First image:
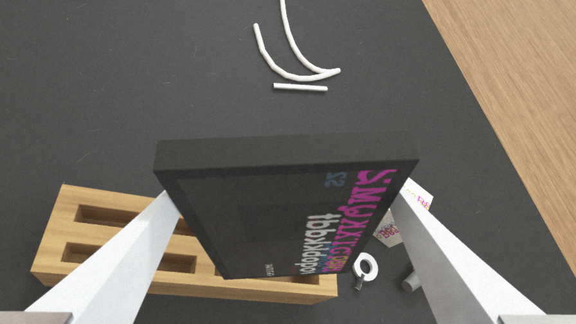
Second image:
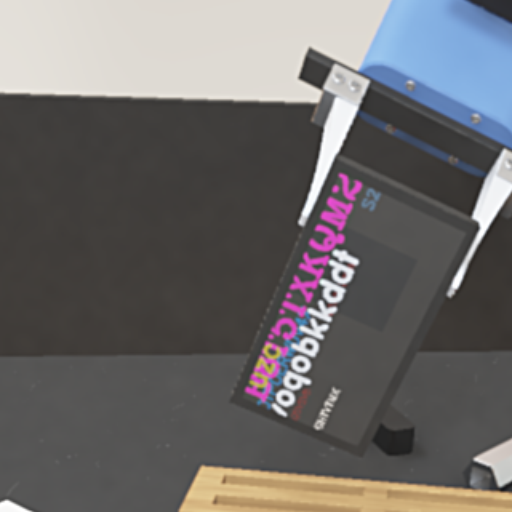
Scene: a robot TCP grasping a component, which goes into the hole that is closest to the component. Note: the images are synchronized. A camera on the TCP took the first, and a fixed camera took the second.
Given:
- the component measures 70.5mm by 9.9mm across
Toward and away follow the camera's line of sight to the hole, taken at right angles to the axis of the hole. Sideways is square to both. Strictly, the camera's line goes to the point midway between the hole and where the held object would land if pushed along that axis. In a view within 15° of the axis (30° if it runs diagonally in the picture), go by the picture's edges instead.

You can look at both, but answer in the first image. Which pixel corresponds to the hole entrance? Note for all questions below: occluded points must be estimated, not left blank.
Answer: (269, 272)

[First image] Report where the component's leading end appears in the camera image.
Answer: (286, 267)

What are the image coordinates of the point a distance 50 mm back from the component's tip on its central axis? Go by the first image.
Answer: (286, 239)

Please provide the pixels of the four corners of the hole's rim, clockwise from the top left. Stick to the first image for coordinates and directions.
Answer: (216, 258), (318, 269), (319, 285), (214, 275)

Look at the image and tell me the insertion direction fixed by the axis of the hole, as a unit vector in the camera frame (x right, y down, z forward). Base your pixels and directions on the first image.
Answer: [-0.37, 0.46, 0.80]

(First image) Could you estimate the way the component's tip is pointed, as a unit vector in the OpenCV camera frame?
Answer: [-0.01, 0.51, 0.86]

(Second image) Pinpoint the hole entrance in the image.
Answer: (293, 484)

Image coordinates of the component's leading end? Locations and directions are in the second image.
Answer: (297, 426)

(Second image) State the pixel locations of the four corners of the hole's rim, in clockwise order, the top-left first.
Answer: (225, 474), (365, 486), (363, 495), (221, 483)

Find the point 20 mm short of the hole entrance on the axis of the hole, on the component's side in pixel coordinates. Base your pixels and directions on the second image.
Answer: (294, 448)

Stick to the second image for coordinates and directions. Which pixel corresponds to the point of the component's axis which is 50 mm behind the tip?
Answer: (338, 338)

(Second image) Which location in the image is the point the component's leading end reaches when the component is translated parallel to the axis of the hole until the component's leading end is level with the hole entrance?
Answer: (295, 481)

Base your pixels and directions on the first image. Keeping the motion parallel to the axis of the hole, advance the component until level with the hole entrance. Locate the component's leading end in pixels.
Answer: (268, 278)

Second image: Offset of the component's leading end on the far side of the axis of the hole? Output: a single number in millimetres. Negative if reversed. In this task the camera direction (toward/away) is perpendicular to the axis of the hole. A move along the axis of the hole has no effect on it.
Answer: 3.8

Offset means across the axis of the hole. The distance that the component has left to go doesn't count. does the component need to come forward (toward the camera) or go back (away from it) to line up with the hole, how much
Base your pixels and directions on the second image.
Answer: forward, 3.8 mm

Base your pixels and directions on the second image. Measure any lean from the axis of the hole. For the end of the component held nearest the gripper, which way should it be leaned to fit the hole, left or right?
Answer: left

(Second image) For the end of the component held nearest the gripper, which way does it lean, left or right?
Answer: right

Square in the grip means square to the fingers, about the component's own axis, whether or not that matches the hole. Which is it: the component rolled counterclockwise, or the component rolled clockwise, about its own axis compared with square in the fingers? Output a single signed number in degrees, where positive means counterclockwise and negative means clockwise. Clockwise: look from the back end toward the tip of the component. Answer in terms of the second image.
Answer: 3

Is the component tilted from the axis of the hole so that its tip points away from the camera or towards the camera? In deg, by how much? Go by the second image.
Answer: Away, 4°

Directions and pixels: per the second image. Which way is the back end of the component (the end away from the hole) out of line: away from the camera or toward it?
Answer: Toward it

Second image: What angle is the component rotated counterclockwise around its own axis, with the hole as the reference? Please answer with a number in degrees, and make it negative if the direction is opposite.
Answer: 3

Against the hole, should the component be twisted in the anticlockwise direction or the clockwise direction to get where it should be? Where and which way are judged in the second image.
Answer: clockwise
